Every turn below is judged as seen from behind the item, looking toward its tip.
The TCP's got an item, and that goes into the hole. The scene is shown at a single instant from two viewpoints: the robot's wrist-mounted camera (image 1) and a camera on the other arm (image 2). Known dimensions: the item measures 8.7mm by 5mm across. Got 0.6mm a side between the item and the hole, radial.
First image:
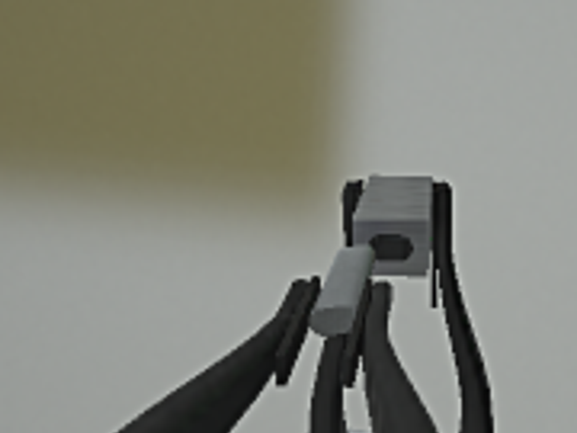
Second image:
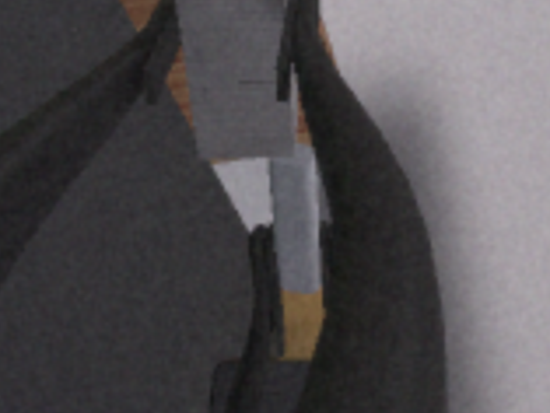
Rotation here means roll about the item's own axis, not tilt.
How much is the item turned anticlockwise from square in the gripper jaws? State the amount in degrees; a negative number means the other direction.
+10
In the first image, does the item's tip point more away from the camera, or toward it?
away
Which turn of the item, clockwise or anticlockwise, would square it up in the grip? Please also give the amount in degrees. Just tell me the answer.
10° clockwise
